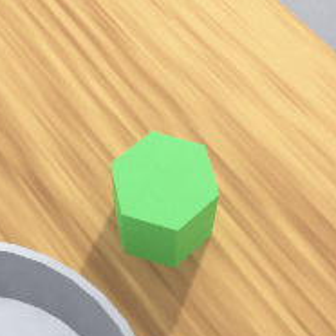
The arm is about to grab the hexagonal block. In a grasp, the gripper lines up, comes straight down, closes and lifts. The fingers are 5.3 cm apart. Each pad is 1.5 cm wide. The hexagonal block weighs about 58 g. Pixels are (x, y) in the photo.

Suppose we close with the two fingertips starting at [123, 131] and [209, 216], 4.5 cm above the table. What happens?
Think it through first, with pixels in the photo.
Way in: clear.
Between the pads: nothing. They close 0.2 cm short of it.
Answer: The fingers miss it, and close on air.
